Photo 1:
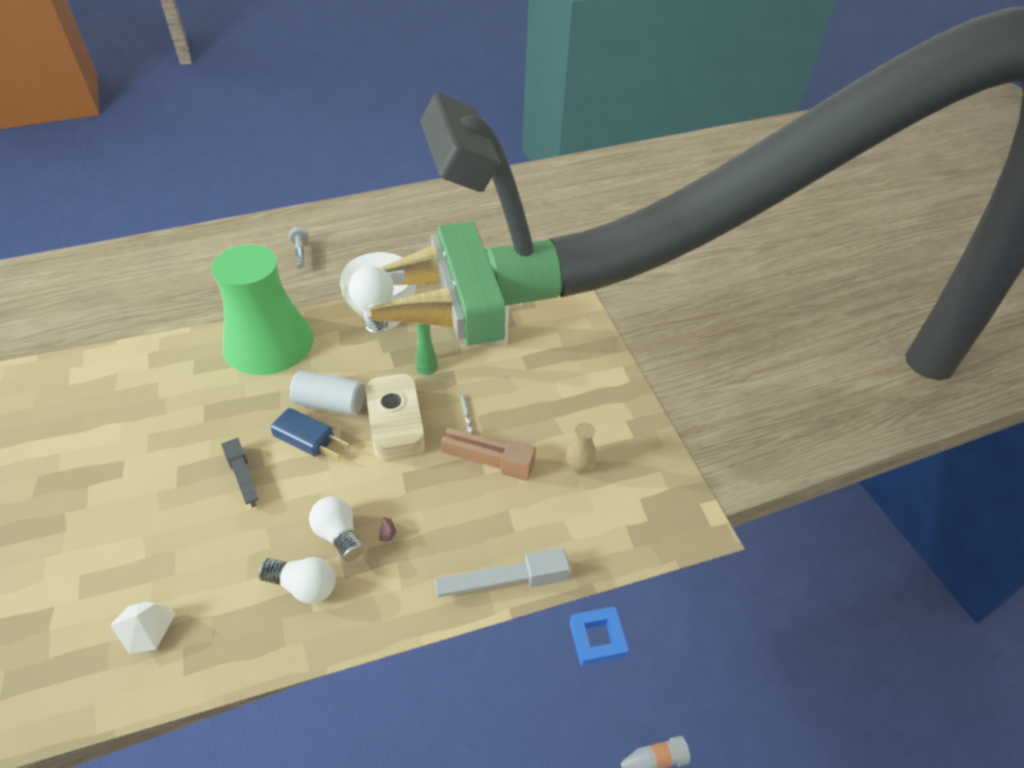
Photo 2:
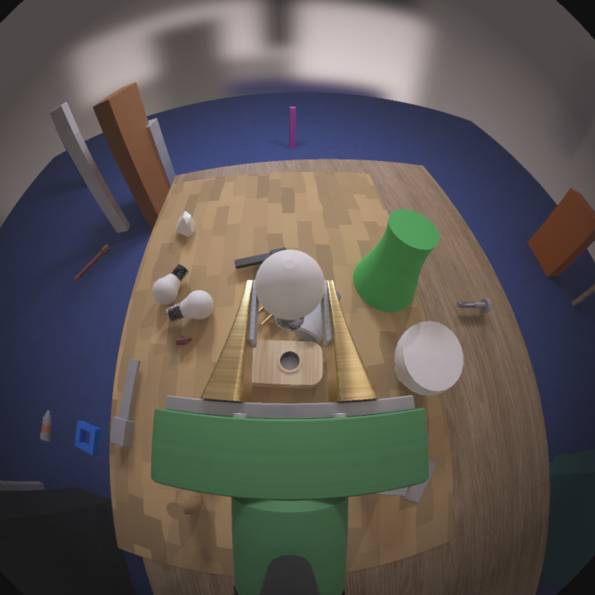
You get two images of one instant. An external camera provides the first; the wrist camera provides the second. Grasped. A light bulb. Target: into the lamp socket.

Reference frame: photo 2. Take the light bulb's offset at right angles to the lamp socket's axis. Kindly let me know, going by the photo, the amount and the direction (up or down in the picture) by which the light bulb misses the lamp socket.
Up, 2.2 mm

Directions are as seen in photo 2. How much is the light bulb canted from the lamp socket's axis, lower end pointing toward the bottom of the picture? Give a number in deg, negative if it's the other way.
0

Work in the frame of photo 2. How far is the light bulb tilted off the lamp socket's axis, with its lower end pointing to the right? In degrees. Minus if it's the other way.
0
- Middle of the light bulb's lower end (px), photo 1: [377, 325]
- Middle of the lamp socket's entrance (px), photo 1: [391, 400]
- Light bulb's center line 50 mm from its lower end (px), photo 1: [369, 273]
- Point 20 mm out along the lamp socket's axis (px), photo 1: [388, 385]
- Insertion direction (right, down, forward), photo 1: [-0.04, 0.66, 0.75]
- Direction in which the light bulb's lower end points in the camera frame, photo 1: [-0.04, 0.66, 0.75]
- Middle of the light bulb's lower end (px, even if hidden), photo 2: [290, 318]
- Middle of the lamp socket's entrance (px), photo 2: [289, 360]
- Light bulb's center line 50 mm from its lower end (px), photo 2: [289, 266]
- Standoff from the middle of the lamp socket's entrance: 88.3 mm
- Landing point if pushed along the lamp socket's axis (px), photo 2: [290, 358]
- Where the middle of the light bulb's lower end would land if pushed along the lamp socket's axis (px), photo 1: [388, 401]

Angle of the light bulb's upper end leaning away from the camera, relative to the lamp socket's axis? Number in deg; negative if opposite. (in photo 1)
0
